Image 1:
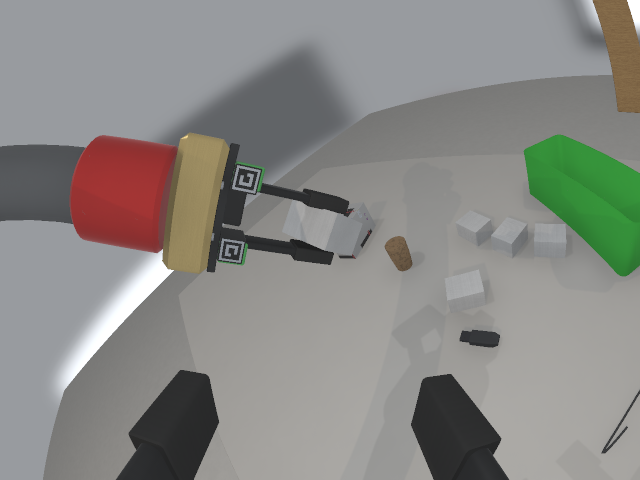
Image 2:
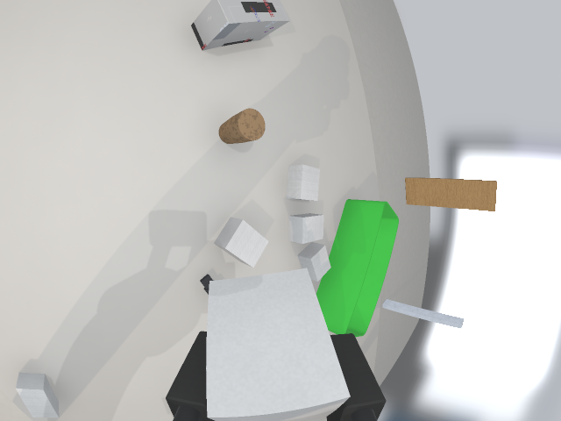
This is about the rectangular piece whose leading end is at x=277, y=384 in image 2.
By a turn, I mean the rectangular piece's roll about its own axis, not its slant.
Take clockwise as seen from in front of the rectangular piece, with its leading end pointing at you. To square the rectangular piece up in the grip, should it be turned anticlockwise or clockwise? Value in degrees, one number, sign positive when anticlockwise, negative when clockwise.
9
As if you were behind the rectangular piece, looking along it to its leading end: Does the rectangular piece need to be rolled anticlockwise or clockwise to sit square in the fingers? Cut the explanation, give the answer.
clockwise
